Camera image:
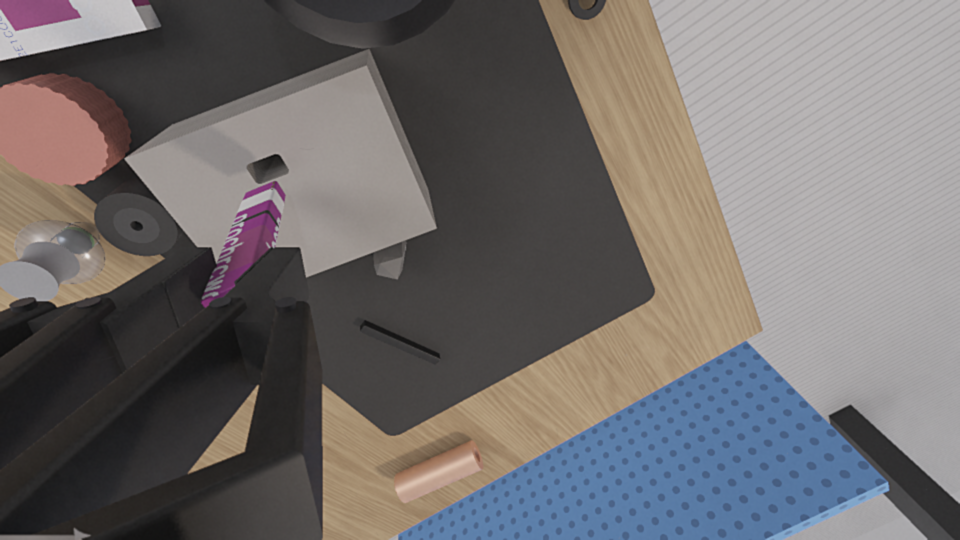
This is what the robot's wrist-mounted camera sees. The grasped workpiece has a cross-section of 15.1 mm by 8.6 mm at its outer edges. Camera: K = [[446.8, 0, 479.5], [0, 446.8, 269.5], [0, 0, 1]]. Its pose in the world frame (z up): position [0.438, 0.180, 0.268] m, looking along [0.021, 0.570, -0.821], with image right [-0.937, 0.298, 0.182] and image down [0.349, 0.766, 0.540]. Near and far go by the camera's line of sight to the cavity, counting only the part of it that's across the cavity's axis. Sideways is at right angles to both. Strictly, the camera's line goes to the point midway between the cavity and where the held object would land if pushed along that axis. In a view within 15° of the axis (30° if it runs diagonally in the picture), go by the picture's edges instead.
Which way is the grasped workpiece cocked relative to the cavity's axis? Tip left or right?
Left
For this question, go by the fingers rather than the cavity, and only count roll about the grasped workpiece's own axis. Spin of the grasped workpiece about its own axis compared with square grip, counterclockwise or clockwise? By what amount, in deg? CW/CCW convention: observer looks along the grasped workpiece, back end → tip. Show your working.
Across its tip, its midline runs from (260, 186) to (271, 202)
Square in the fingers, that would run from (263, 185) to (268, 203)
So it's rolled about 18° counterclockwise
=> Counterclockwise, 18°
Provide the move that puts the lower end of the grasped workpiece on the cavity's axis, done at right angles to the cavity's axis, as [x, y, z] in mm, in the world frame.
[-1.4, -6.1, 0.0]
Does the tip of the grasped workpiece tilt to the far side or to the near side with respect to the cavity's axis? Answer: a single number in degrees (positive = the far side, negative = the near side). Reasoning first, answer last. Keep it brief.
Tip at (265, 194)
50 mm back along its center line: (249, 246)
If it were straight, that would be at (235, 251)
The difference has a component of 10.1 px to the near side
At about 2.41 px/mm, that's 10.1 / 2.41 = 4.2 mm
Its back end leans asin(4.2 / 50) = 5° that way, so its tip points to the far side
=> 5
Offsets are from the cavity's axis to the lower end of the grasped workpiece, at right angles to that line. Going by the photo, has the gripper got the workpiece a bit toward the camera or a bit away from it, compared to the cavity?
A bit away from the camera, 4.6 mm.
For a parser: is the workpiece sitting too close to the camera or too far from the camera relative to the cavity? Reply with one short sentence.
It is too far from the camera.
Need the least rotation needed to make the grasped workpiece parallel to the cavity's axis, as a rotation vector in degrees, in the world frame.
[0, 6, 0]
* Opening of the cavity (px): (267, 169)
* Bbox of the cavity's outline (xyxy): [244, 152, 290, 185]
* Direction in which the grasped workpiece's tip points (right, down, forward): [-0.28, -0.50, 0.82]
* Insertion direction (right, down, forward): [-0.18, -0.54, 0.82]
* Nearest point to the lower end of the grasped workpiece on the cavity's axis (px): (260, 181)
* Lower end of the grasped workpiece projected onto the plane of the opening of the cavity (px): (272, 181)
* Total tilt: 6°
